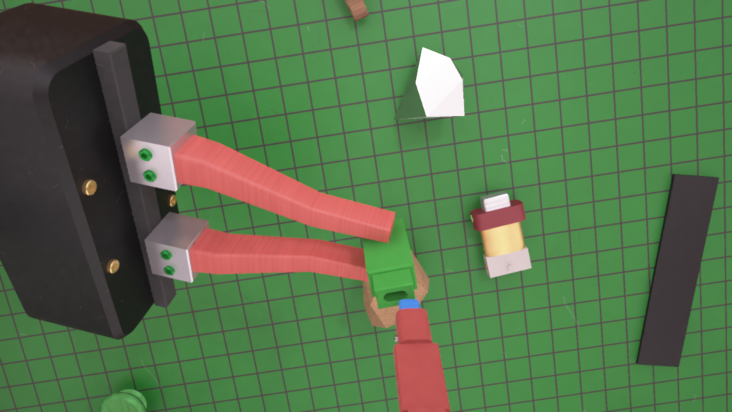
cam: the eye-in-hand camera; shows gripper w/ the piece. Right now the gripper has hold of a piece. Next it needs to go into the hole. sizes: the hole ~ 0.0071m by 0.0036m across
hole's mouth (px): [395, 297]
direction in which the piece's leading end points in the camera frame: [-0.05, -0.63, 0.77]
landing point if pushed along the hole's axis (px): [407, 298]
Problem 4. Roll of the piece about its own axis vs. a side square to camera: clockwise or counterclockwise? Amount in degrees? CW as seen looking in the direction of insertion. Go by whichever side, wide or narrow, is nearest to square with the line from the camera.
clockwise, 10°
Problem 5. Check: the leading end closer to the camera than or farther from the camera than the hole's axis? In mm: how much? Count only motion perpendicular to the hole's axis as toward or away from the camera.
farther, 1.4 mm
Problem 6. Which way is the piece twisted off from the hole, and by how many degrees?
Clockwise, 11°
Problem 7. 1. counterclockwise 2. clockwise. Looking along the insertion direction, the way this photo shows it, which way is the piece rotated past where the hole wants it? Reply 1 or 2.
2
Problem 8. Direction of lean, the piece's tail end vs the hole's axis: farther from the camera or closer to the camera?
farther
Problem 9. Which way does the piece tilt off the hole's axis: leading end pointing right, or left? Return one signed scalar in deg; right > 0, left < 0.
3
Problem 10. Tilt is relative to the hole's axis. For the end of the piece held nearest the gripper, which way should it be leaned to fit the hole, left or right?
right
